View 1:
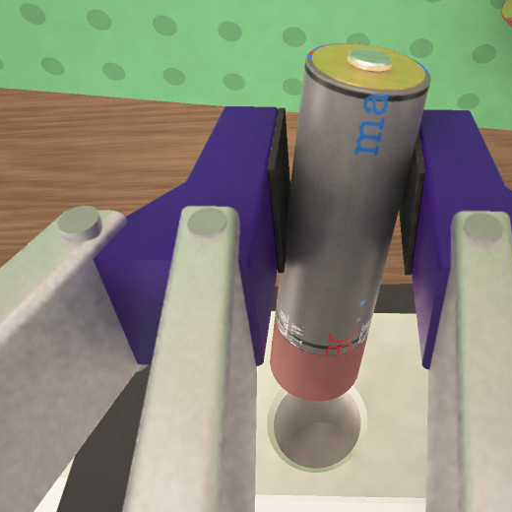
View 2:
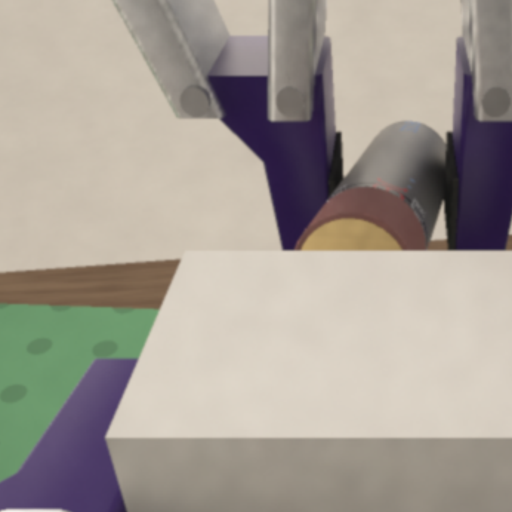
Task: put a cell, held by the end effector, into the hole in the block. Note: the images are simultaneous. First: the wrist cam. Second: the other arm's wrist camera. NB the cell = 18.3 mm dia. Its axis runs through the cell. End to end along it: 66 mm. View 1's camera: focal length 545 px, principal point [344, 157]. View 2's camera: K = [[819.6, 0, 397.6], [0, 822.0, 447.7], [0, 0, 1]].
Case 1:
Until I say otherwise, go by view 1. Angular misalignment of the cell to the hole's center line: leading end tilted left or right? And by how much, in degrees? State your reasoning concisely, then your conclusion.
Leading end at [314, 362]
50 mm back along its center line: [352, 153]
If it were straight, that would be at [307, 176]
The difference has a component of 48.2 px right
At about 6.57 px/mm, that's 48.2 / 6.57 = 7.3 mm
Its rear end leans asin(7.3 / 50) = 8° that way, so its leading end points left
Final answer: 8 degrees left
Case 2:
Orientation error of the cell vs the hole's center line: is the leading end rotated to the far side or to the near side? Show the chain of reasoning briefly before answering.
Leading end at [314, 362]
50 mm back along its center line: [352, 153]
If it were straight, that would be at [307, 176]
The difference has a component of 26.1 px to the far side
At about 4.19 px/mm, that's 26.1 / 4.19 = 6.2 mm
Its rear end leans asin(6.2 / 50) = 7° that way, so its leading end points to the near side
Final answer: Near side
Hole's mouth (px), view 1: [317, 418]
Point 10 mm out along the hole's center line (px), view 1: [316, 397]
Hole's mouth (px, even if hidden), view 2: [344, 376]
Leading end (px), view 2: [353, 275]
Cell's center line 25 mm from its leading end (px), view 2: [379, 223]
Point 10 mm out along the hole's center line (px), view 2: [348, 331]
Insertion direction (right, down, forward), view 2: [0.00, 0.65, -0.76]
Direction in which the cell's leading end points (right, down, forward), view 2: [-0.13, 0.53, -0.84]
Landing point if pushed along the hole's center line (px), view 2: [344, 374]
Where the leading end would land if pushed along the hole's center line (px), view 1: [317, 419]
